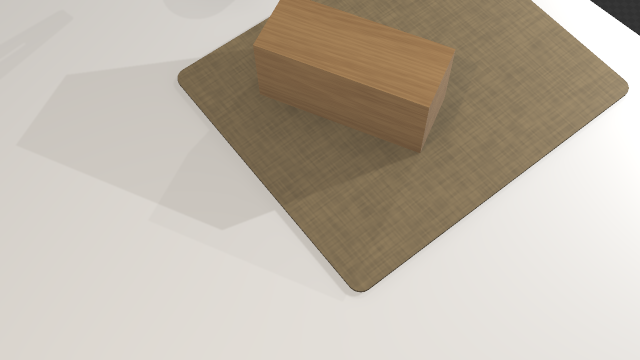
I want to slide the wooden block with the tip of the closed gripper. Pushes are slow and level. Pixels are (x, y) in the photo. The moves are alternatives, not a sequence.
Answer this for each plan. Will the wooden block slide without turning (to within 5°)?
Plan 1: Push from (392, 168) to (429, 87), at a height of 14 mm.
No
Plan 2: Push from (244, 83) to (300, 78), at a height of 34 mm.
No
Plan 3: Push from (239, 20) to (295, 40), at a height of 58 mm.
Yes
